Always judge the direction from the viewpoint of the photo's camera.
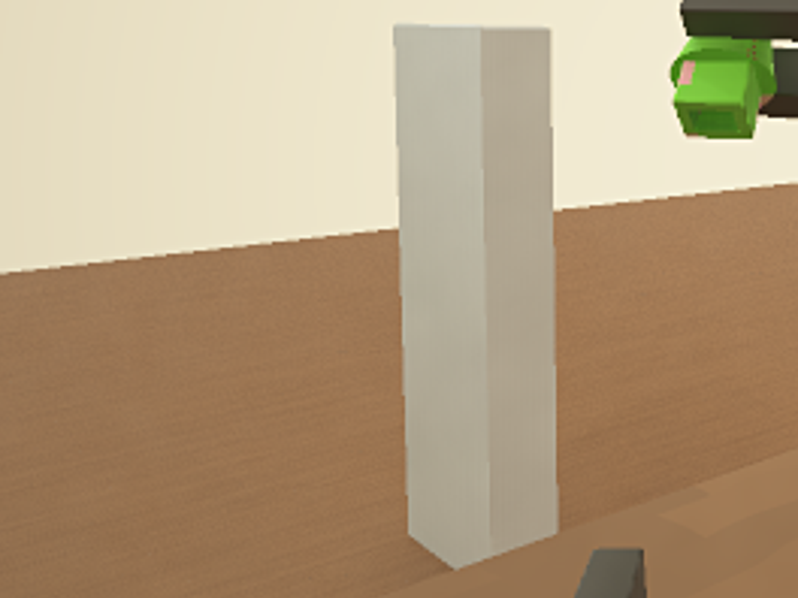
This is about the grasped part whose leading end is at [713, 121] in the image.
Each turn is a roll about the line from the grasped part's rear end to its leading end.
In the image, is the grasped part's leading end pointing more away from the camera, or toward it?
toward
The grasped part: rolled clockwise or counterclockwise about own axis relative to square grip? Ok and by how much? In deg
counterclockwise, 2°
